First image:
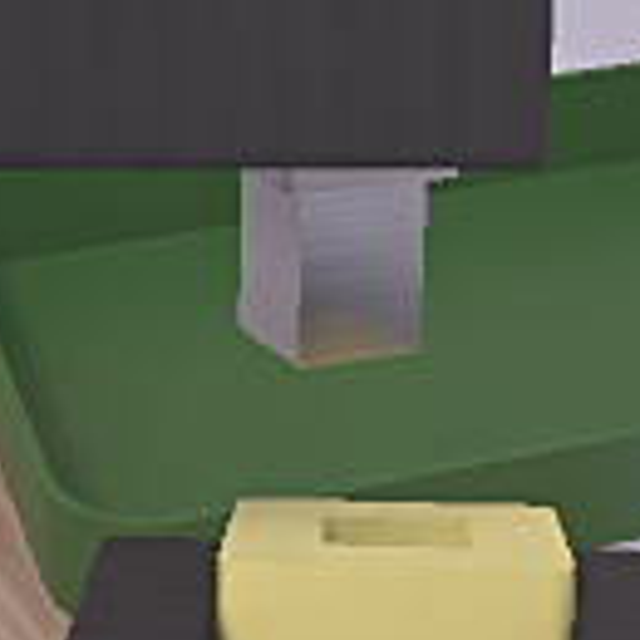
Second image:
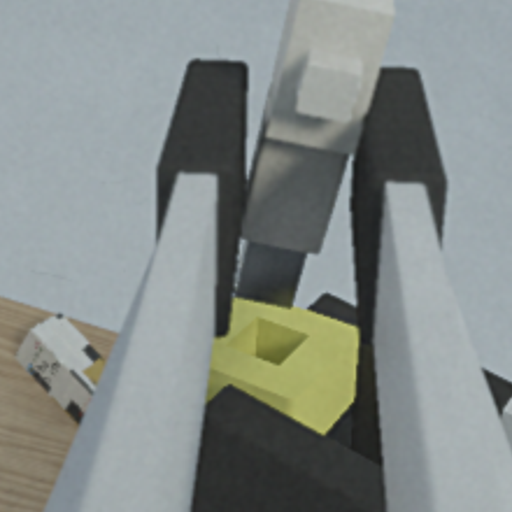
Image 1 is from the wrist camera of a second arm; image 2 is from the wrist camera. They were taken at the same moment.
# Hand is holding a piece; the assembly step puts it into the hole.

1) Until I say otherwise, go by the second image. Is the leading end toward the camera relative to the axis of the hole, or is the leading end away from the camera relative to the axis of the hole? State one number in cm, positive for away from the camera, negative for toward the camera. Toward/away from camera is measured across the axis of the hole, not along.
-0.40
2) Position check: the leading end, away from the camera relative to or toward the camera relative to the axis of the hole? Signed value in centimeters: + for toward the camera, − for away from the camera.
0.40
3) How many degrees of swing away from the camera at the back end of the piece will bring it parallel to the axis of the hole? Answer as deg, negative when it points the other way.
5.7
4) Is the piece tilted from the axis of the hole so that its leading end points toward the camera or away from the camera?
Away
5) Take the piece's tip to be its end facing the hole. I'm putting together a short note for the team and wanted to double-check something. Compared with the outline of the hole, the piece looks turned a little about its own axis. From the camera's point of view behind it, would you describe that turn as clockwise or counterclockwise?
Counterclockwise
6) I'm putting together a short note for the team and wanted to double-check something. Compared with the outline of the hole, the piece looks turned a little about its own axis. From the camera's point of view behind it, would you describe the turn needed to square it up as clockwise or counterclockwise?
Clockwise
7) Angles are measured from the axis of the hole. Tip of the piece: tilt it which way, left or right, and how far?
10.6° to the right
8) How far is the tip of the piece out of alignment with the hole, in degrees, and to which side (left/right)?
10.6 degrees, left
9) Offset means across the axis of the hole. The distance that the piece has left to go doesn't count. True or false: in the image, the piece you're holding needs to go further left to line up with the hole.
False
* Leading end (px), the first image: [328, 340]
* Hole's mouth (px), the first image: [395, 532]
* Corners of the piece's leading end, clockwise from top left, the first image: [239, 329], [357, 314], [419, 352], [297, 369]
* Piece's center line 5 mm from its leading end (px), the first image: [330, 248]
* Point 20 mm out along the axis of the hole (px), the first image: [407, 154]
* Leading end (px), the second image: [264, 286]
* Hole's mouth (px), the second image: [267, 340]
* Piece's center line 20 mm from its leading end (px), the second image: [301, 147]
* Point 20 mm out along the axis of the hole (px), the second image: [272, 200]
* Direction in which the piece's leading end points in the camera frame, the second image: [-0.20, 0.86, 0.47]
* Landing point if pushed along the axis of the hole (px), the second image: [261, 358]
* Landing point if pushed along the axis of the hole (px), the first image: [324, 534]
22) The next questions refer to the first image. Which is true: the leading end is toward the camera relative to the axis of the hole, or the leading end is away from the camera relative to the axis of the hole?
Toward
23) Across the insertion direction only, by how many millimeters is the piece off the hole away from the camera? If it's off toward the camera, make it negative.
-1.4 mm
